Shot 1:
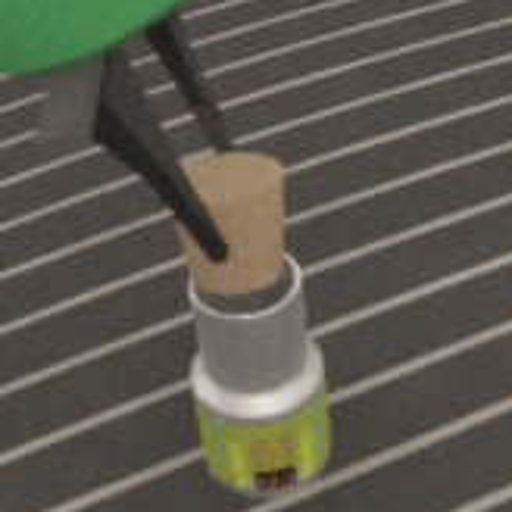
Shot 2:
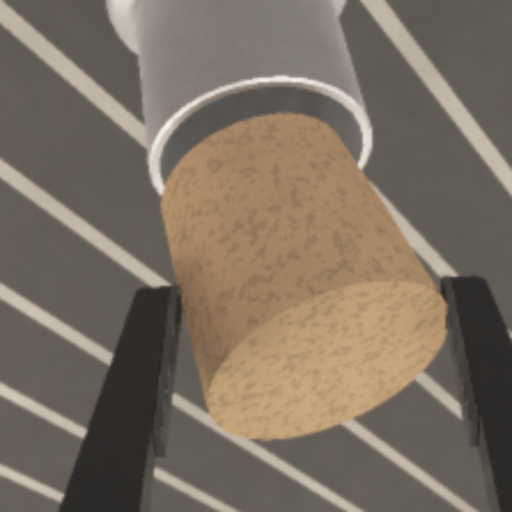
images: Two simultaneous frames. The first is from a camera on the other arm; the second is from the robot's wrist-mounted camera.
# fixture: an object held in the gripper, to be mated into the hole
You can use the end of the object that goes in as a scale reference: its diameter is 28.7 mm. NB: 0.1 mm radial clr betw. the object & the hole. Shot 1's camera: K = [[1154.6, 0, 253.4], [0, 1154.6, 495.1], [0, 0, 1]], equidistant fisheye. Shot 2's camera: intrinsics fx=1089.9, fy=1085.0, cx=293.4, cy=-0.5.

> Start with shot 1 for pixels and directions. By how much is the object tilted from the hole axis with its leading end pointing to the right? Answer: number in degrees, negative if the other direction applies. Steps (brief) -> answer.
Leading end at (237, 269)
20 mm back along its center line: (229, 205)
If it were straight, that would be at (228, 212)
The difference has a component of 1.5 px to the right
At about 3.77 px/mm, that's 1.5 / 3.77 = 0.4 mm
Its rear end leans asin(0.4 / 20) = 1° that way, so its leading end points to the left
Answer: -1
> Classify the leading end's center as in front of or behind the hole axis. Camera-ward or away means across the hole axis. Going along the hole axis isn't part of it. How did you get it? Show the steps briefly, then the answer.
Shot 1: leading end at (237, 269), hole at (244, 279)
Shot 2: leading end at (254, 182), hole at (262, 158)
Let g be the gap along the axis, d the offset away from shot 1's camera, and s the offset to the right in shot 1
s ≈ -1.6 mm
In shot 1 it looks 2.9 mm out along the axis: 0.76 g + 0.65 d = 2.9
In shot 2 it looks -1.7 mm across the axis (right is positive): 1.0 d + 0.08 s = -1.7
Solving: g = 5.2 mm, d = -1.6 mm
Answer: in front
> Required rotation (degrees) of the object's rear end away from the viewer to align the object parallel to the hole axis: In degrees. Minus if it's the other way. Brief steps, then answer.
Leading end at (237, 269)
20 mm back along its center line: (229, 205)
If it were straight, that would be at (228, 212)
The difference has a component of 7.8 px away from the viewer
At about 2.24 px/mm, that's 7.8 / 2.24 = 3.5 mm
Its rear end leans asin(3.5 / 20) = 10° that way, so its leading end points toward the viewer
Answer: -10
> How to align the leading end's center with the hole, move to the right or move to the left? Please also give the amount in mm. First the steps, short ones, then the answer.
Leading end at (237, 269), hole at (244, 279)
Gap along the axis ≈ 5.1 mm
Pushed straight in, it lands at (239, 283)
Its miss has a component of 5.6 px to the left
Scale that way ≈ 3.58 px/mm
Offset = 5.6 / 3.58 = 1.6 mm
Answer: 1.6 mm right
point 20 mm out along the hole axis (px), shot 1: (236, 223)
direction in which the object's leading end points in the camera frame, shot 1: [0.10, 0.75, 0.66]
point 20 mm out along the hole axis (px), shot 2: (286, 278)
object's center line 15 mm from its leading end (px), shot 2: (292, 270)
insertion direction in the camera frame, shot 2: [-0.17, -0.66, 0.73]
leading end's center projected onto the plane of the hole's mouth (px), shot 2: (249, 154)
